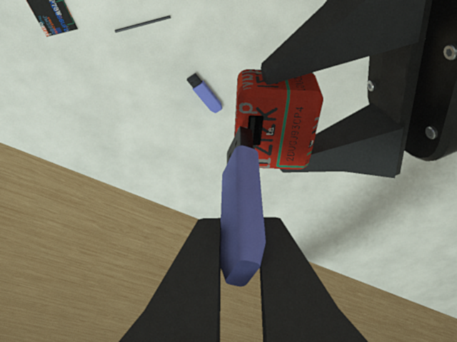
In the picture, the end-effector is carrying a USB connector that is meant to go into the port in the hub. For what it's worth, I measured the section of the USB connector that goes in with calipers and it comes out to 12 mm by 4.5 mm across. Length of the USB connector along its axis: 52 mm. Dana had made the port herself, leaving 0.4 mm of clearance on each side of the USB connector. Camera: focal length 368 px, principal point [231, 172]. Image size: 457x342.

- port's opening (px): [254, 130]
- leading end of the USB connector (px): [239, 141]
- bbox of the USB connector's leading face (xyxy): [226, 125, 252, 155]
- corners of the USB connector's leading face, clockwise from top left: [239, 125], [252, 129], [238, 155], [226, 152]
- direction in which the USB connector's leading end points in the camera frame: [0.00, -0.66, 0.75]
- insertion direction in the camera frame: [0.00, -0.66, 0.75]
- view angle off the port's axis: 35°
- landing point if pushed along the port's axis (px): [238, 132]
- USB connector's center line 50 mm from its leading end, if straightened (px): [242, 266]
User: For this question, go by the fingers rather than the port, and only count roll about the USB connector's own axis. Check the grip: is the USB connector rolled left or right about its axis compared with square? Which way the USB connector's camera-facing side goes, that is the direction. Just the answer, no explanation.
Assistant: right
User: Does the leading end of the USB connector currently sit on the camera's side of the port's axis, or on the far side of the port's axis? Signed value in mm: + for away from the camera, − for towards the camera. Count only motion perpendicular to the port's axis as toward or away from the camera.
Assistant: 0
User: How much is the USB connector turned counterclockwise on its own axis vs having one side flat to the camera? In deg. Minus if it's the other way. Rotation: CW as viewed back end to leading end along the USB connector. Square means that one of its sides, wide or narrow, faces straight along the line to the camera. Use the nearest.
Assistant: -23
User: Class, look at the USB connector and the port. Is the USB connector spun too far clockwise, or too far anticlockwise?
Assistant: clockwise
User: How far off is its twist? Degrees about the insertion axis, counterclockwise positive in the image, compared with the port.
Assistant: -19
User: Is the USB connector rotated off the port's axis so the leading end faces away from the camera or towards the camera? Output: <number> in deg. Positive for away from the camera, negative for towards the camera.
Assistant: 0
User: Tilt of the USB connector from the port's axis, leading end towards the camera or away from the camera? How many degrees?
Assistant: 0°
